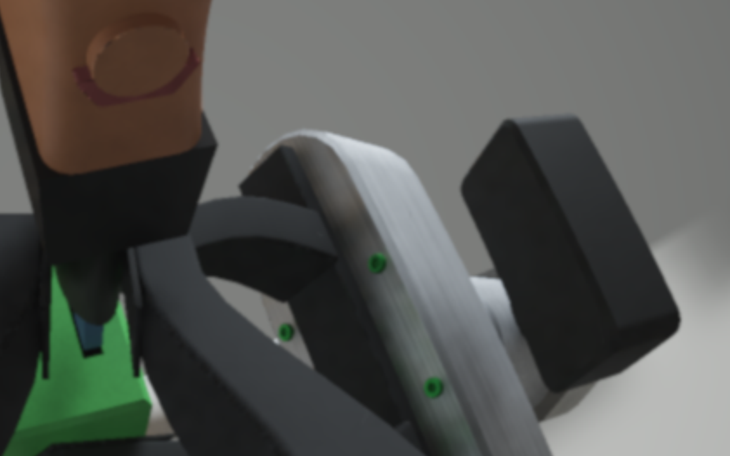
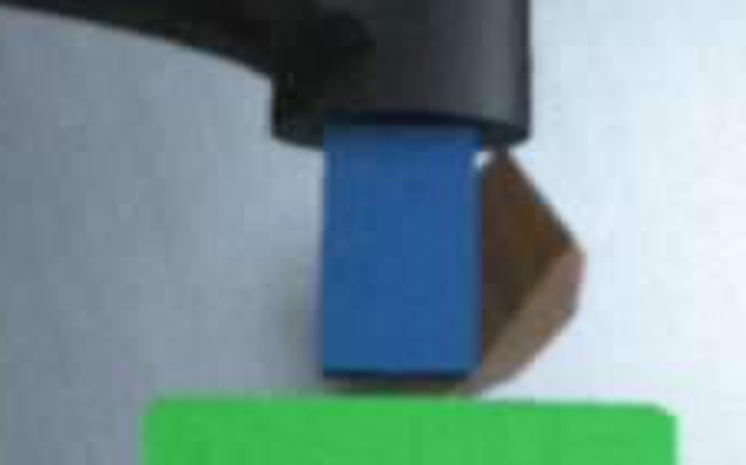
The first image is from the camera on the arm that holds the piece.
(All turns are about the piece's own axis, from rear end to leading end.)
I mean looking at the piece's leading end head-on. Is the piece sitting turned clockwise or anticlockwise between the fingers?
Clockwise
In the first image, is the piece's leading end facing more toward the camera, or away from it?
Away
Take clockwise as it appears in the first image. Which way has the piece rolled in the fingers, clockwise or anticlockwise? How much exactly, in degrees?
14° anticlockwise
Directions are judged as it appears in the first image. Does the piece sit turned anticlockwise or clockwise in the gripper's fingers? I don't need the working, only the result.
Anticlockwise
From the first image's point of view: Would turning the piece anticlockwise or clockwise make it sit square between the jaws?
Clockwise
